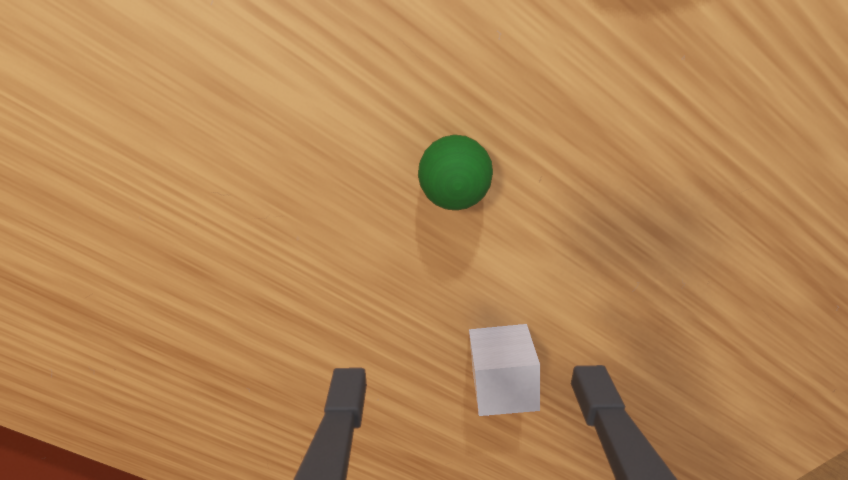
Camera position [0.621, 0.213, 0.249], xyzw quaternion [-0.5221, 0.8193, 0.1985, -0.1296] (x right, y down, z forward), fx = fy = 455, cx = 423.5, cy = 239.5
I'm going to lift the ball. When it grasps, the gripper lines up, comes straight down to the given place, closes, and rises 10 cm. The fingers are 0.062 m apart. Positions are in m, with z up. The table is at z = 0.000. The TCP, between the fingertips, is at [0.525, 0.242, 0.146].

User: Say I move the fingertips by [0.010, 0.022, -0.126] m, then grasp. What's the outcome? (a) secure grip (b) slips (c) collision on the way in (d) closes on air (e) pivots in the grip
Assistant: c

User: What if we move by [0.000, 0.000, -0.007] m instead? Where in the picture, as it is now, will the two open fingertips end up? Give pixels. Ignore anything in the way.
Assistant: [369, 360] and [566, 358]

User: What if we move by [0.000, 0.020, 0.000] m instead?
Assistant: [308, 397] and [508, 395]

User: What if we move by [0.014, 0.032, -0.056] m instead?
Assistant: [297, 280] and [447, 278]

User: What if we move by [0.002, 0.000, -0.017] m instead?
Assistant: [369, 335] and [554, 333]
